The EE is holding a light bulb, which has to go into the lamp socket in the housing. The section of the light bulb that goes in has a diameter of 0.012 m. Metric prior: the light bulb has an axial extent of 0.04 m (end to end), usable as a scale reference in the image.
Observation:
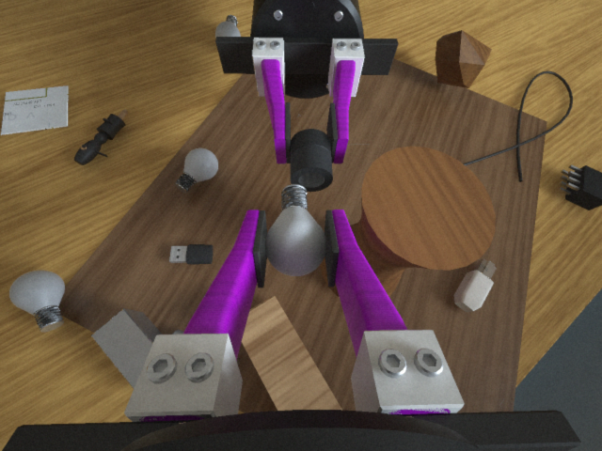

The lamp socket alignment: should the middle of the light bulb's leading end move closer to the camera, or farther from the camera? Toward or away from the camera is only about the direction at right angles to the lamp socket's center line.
Farther
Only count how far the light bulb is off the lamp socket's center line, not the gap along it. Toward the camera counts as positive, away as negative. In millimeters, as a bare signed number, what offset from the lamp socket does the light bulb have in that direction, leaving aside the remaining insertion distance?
5.6
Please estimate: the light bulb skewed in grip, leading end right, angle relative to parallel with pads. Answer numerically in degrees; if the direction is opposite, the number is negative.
-2
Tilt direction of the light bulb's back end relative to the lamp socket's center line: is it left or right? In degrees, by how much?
Right, 2°
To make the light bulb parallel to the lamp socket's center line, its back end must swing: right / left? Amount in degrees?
Left, 2°
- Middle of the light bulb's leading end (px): (293, 191)
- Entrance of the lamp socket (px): (311, 180)
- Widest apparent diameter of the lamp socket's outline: 26 px
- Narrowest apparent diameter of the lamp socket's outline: 15 px
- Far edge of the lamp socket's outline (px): (311, 187)
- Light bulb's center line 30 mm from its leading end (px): (296, 251)
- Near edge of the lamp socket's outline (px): (311, 172)
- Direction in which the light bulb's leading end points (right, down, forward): [-0.05, -0.90, 0.44]
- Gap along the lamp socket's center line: 9.7 mm
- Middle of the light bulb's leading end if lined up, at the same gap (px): (312, 197)
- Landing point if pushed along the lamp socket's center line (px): (293, 174)
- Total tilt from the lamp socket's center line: 2°
